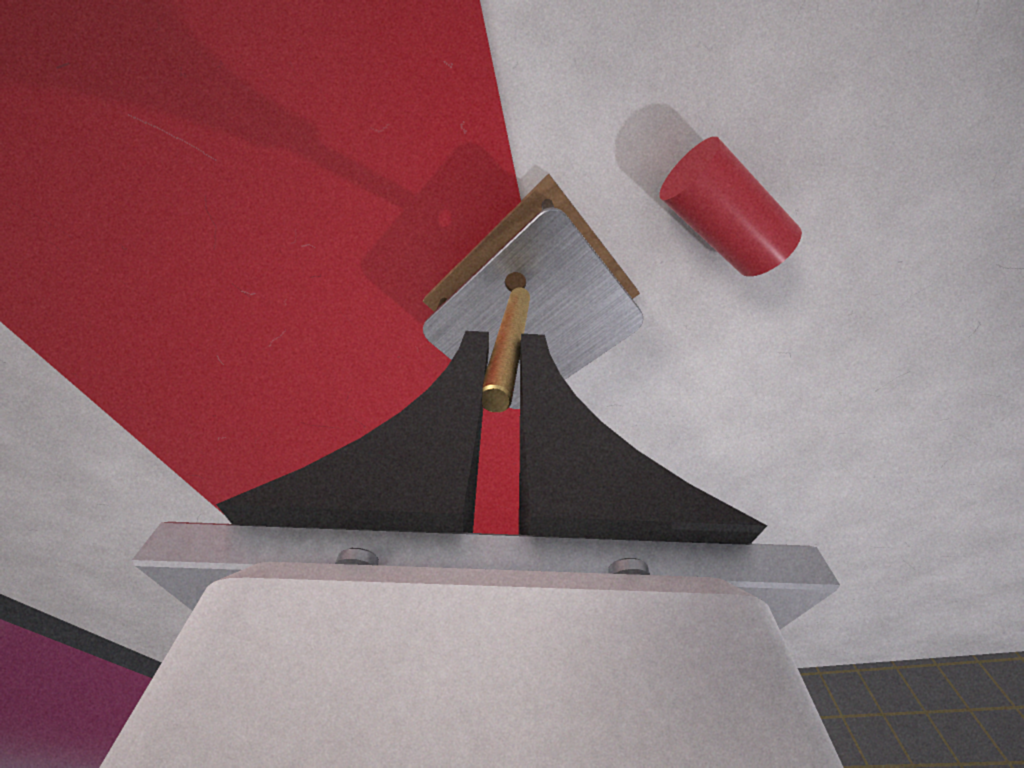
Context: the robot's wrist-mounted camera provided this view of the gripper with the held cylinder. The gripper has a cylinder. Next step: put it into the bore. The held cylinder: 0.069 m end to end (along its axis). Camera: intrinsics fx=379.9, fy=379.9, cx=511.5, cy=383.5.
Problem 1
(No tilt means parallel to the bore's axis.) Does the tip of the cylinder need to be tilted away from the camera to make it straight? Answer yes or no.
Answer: no
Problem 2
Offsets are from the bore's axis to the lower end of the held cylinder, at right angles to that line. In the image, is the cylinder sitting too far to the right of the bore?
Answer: Yes
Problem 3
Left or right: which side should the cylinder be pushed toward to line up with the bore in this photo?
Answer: left
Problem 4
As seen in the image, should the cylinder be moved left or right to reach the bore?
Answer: Left
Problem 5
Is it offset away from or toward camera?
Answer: Away
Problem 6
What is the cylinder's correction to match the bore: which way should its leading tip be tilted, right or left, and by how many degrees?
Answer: Left, 5 degrees
